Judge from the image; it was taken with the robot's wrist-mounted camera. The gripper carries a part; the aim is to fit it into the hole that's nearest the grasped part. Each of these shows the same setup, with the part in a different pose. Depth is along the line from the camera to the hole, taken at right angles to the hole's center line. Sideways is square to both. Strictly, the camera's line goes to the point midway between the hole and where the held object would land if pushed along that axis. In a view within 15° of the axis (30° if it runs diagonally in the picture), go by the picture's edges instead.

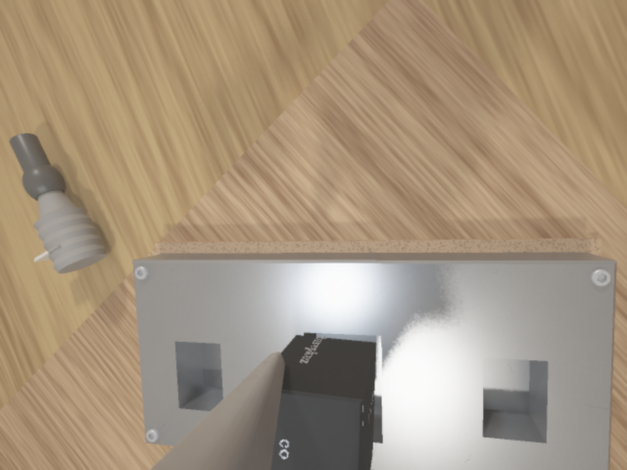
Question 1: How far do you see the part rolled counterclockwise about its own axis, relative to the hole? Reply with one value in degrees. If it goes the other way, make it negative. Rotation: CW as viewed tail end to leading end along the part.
-3

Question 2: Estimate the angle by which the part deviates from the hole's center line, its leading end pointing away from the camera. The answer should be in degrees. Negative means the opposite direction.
0

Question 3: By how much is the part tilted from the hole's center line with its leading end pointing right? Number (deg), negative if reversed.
0

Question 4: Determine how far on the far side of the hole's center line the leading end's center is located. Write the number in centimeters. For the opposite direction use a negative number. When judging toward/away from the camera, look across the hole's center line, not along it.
-0.14

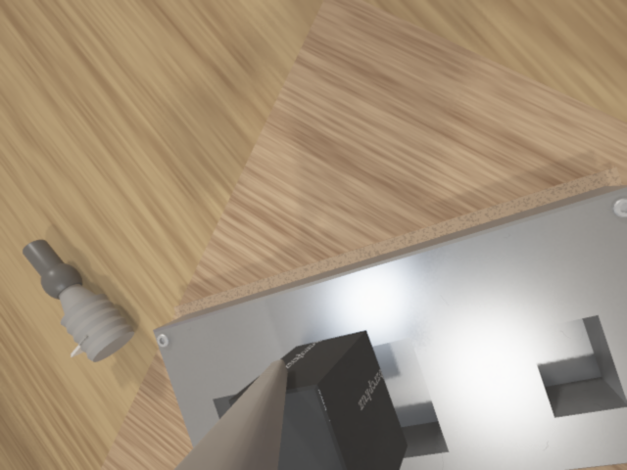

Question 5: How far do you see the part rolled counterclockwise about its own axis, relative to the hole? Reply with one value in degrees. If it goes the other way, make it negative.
1

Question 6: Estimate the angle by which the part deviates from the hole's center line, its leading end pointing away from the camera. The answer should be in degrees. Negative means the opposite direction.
-3

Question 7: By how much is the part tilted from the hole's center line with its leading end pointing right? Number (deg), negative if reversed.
7

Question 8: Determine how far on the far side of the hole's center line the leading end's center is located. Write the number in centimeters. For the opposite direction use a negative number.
-0.01

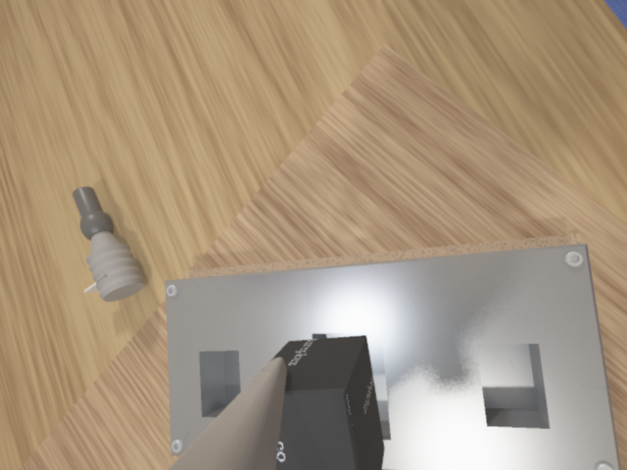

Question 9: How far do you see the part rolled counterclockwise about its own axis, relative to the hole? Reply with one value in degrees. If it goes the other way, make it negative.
2

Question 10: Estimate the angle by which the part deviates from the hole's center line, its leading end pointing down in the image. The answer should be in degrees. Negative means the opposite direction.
-10

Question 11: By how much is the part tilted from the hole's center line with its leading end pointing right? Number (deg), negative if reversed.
-3

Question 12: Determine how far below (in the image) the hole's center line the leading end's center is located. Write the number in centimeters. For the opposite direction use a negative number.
-0.26

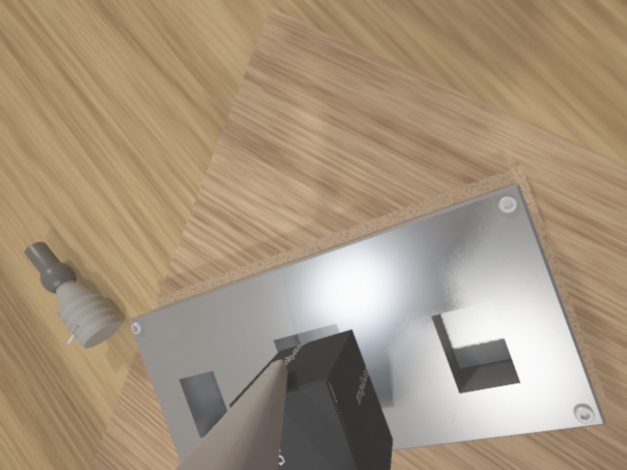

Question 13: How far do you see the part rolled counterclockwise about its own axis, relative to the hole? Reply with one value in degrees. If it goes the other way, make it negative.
0

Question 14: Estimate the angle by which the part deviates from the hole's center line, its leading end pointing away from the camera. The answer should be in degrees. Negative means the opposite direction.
6

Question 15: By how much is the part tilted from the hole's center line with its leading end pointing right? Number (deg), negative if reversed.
-4

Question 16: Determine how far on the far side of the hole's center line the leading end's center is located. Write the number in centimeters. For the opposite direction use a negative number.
-0.89

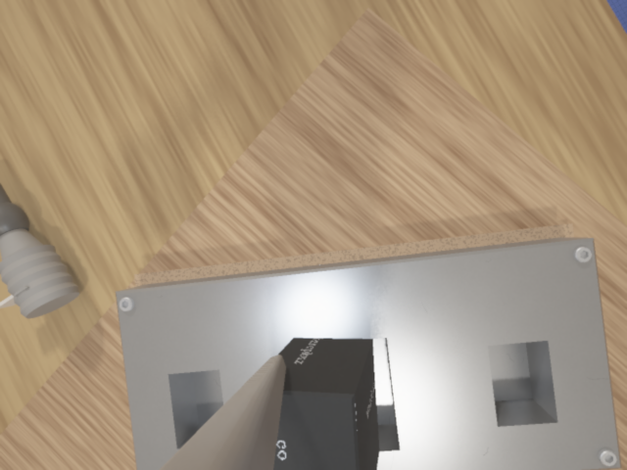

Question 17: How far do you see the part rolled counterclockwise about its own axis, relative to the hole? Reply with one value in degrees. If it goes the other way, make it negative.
-4

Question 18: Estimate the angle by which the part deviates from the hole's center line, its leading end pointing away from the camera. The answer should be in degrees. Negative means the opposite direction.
-5

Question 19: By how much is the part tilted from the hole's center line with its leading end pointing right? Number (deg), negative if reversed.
8

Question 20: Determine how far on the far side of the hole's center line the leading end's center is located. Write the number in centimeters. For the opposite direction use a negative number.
-0.31
